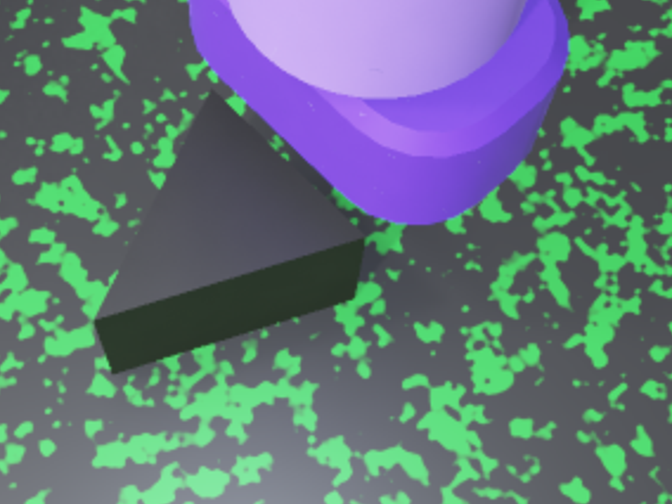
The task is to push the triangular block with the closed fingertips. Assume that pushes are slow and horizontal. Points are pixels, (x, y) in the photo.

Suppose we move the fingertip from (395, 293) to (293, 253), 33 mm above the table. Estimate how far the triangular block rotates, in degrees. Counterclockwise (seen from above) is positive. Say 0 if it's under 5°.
25
